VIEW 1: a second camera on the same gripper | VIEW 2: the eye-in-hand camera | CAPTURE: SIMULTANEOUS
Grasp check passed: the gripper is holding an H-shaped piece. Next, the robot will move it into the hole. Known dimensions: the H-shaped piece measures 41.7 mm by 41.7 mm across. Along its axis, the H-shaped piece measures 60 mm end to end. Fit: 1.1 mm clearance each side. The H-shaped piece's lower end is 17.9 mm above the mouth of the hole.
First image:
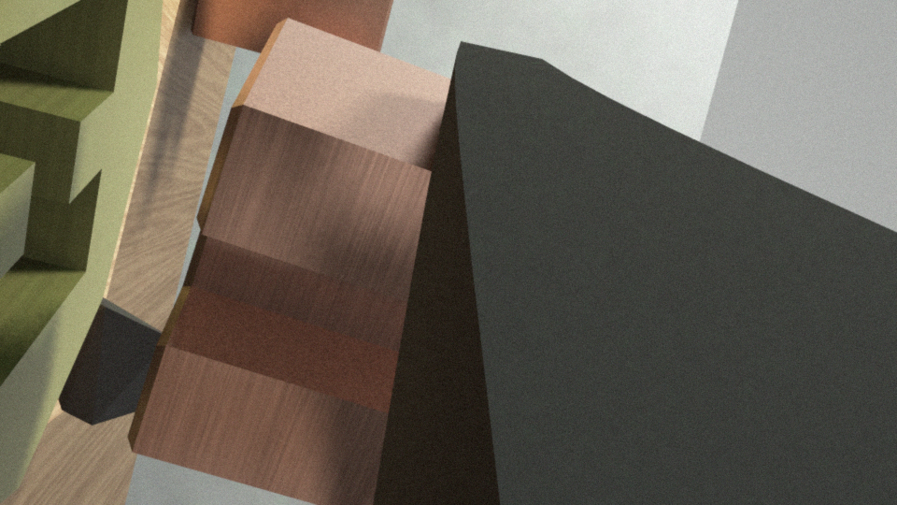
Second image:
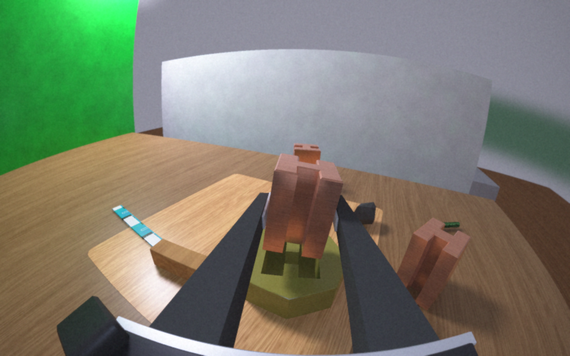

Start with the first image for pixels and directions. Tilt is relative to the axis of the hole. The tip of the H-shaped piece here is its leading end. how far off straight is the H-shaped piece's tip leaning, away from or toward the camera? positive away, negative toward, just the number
-4°
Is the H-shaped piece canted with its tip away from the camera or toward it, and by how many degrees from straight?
Tip toward the camera, 4°
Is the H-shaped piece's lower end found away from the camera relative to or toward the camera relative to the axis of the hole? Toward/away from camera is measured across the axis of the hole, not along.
Away
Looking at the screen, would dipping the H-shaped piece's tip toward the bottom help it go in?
Yes
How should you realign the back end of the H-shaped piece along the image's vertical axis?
Tilt it up
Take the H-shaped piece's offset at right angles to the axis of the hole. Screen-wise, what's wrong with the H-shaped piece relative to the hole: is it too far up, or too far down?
It's too far up on the screen.
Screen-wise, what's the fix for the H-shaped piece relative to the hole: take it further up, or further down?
Take it further down on the screen.
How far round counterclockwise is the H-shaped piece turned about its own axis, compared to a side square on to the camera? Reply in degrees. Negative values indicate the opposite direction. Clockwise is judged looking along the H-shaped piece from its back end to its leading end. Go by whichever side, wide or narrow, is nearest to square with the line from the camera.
24
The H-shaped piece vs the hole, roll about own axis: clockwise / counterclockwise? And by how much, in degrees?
0°
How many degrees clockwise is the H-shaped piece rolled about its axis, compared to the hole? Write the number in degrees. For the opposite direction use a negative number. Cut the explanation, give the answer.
0
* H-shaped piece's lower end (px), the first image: (208, 211)
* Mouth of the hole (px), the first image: (53, 184)
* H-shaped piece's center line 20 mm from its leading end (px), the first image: (365, 264)
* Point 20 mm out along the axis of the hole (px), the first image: (222, 226)
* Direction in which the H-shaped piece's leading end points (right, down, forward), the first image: [-0.93, -0.32, -0.19]
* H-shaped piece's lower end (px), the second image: (292, 239)
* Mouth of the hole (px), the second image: (292, 257)
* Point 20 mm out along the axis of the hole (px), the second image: (294, 238)
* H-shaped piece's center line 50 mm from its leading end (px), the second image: (305, 179)
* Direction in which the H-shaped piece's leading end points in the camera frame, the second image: [-0.16, 0.93, 0.34]
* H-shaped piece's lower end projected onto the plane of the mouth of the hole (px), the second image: (291, 256)
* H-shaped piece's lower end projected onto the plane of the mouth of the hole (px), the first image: (58, 174)
